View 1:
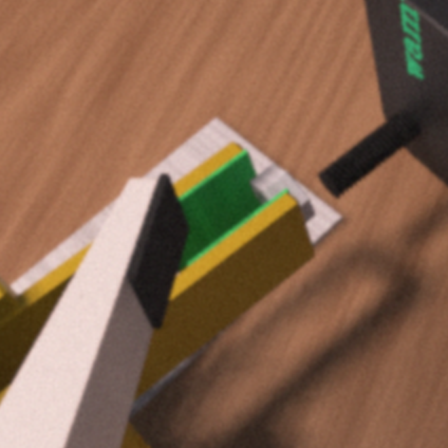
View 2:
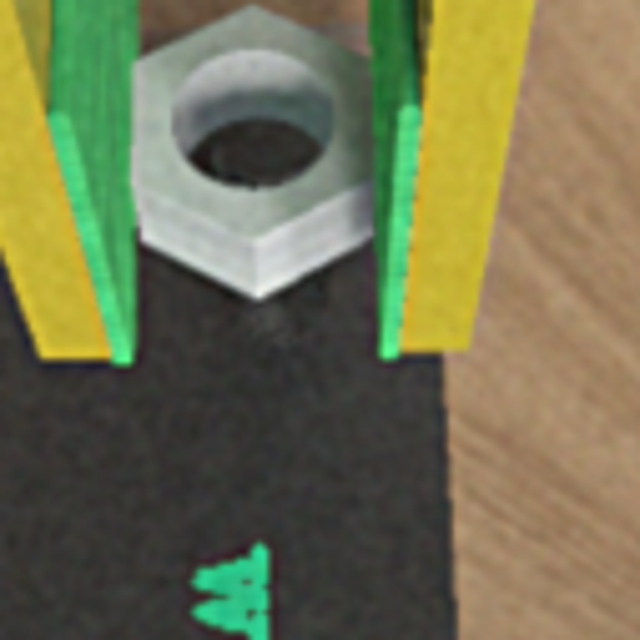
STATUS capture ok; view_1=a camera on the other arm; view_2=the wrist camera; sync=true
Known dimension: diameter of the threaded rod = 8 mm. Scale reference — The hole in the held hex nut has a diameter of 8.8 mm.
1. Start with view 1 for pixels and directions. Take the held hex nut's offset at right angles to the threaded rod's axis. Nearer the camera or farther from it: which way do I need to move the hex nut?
Farther from it.
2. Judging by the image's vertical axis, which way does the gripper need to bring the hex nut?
Down
